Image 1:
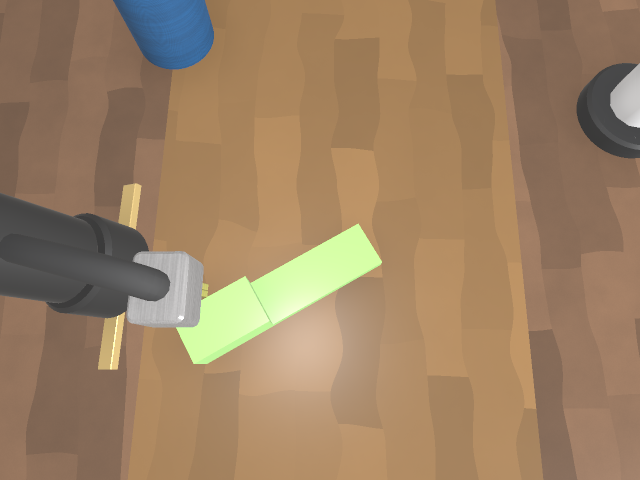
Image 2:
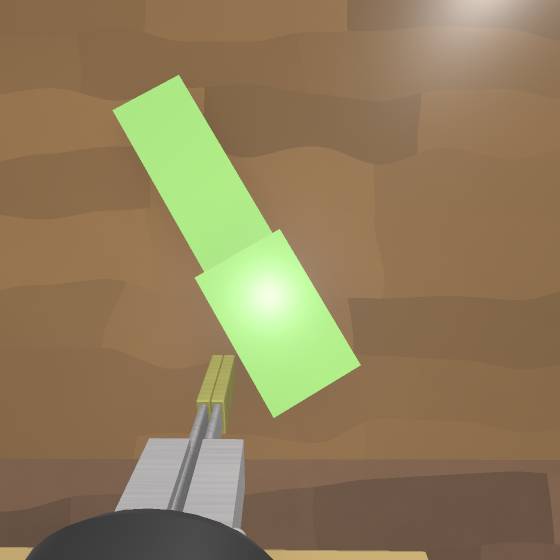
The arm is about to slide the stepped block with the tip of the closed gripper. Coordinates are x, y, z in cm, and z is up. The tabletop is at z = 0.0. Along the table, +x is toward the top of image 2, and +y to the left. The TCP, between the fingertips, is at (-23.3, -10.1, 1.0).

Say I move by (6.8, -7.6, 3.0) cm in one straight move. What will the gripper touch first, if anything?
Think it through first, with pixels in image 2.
Path of the gripper's tip: (224, 369) to (397, 216)
Height above the table: 1.0 cm to 4.0 cm
After 0.7 cm, a finger hits the stepped block at (245, 346).
Answer: The stepped block

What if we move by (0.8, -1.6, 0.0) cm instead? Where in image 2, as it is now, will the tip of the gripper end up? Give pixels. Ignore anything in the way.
(257, 352)
